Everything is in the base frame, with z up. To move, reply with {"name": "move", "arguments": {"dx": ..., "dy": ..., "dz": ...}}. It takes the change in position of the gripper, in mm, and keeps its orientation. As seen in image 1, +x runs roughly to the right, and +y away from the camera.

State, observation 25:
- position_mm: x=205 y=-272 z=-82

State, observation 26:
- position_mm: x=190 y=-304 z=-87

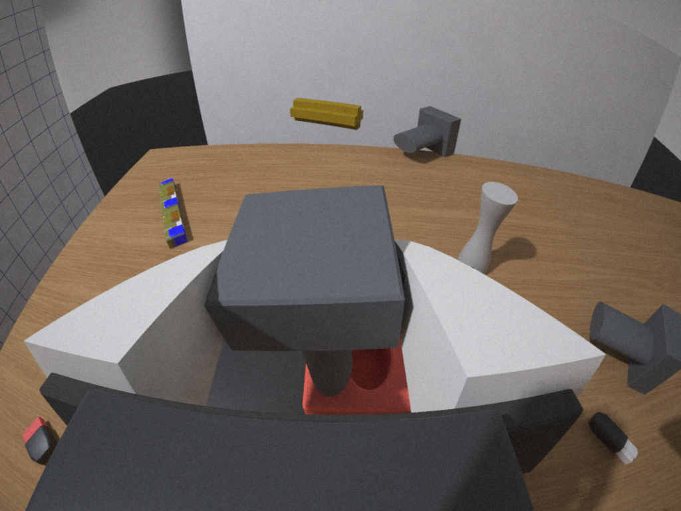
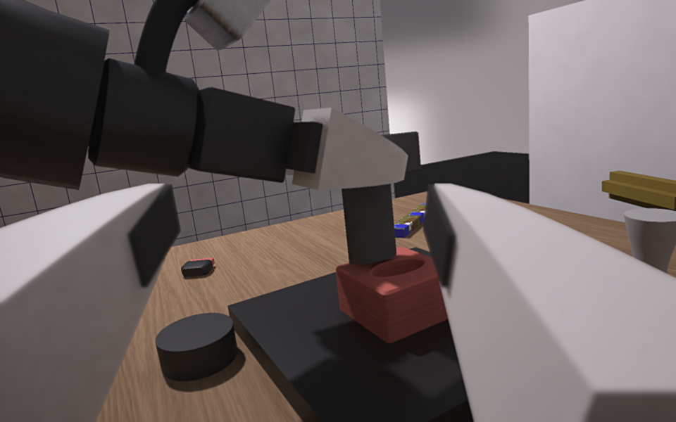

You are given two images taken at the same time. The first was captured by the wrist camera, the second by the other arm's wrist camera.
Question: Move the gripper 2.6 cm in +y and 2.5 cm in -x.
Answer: {"name": "move", "arguments": {"dx": -25, "dy": 26, "dz": 0}}
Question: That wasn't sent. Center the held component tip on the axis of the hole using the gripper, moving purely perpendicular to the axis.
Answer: {"name": "move", "arguments": {"dx": 18, "dy": 6, "dz": 0}}
